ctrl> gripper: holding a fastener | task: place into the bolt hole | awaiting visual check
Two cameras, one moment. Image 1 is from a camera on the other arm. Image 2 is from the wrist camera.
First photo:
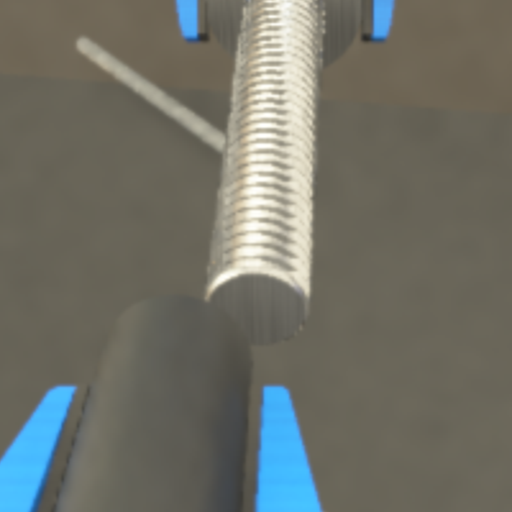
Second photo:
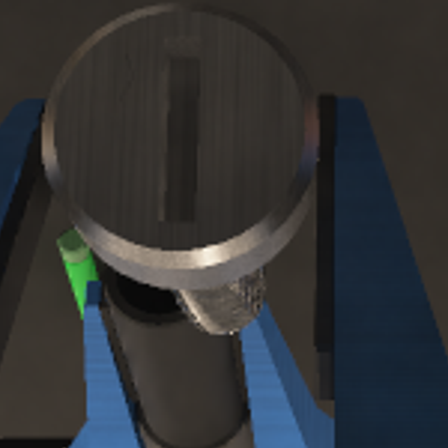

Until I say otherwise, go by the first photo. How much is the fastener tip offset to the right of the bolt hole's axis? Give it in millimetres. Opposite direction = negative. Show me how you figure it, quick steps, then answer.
Tip at [256, 310], bolt hole at [177, 361]
Gap along the axis ≈ 3.3 mm
Pushed straight in, it lands at [255, 324]
Its miss has a component of 72.5 px to the right
Scale that way ≈ 9.22 px/mm
Offset = 72.5 / 9.22 = 7.9 mm
=> +7.9
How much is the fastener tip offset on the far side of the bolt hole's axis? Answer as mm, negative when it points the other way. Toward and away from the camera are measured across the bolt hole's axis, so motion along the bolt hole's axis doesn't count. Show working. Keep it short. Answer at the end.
The first photo: tip at [256, 310], bolt hole at [177, 361]
The second photo: tip at [222, 291], bolt hole at [162, 272]
Let g be the gap along the axis, d the offset away from the first photo's camera, and s the offset to the right in the first photo
s ≈ 7.9 mm
In the first photo it looks 7.1 mm out along the axis: 0.49 g - 0.87 d + 0.05 s = 7.1
In the second photo it looks -4.4 mm out along the axis: 0.47 g + 0.88 d - 0.12 s = -4.4
Solving: g = 3.4 mm, d = -5.8 mm
=> -5.8
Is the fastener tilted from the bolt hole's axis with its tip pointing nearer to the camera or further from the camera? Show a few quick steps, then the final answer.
Tip at [256, 310]
50 mm back along its center line: [279, 62]
If it were straight, that would be at [267, 155]
The difference has a component of 97.4 px nearer to the camera
At about 7.0 px/mm, that's 97.4 / 7.0 = 13.9 mm
Its back end leans asin(13.9 / 50) = 16° that way, so its tip points further from the camera
=> further
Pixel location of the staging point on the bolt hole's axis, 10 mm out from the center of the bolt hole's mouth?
[185, 319]
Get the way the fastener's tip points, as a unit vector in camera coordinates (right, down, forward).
[-0.04, 0.75, -0.66]
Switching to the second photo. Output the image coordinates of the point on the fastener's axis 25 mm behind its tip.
[212, 252]
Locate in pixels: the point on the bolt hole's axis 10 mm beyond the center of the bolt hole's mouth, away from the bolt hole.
[153, 237]
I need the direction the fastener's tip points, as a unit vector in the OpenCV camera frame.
[-0.02, 0.29, 0.96]
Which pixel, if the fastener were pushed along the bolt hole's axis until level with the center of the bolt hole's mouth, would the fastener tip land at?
[224, 302]
